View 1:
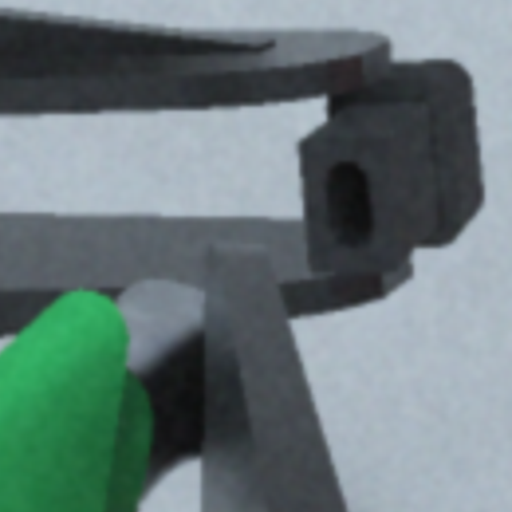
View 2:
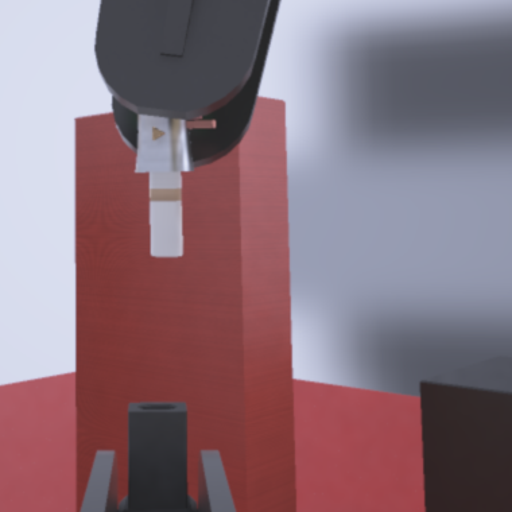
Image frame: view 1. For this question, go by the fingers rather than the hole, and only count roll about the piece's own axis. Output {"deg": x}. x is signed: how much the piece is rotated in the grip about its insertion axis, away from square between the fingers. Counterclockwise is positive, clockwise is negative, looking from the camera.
{"deg": -9}
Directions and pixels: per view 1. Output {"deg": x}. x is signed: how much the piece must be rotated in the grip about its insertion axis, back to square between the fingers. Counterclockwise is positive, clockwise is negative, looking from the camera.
{"deg": 9}
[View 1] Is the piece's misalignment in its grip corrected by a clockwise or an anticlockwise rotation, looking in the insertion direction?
Anticlockwise
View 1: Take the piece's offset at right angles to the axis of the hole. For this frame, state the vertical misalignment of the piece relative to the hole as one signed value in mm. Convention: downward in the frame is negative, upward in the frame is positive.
-2 mm
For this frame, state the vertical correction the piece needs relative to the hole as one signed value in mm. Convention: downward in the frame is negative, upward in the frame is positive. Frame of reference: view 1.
+2 mm
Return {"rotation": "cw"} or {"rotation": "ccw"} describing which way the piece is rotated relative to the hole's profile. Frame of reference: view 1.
{"rotation": "cw"}
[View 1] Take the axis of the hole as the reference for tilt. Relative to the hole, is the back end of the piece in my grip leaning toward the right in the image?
No
